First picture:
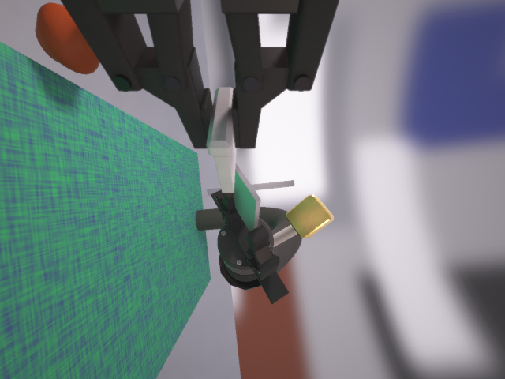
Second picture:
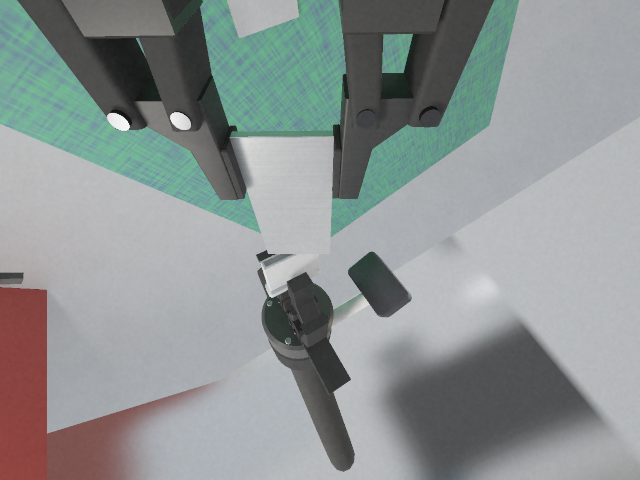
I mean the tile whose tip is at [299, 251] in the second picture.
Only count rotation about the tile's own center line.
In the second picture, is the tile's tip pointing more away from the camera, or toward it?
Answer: Away
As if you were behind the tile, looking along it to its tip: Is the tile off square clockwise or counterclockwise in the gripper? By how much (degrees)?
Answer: 0°
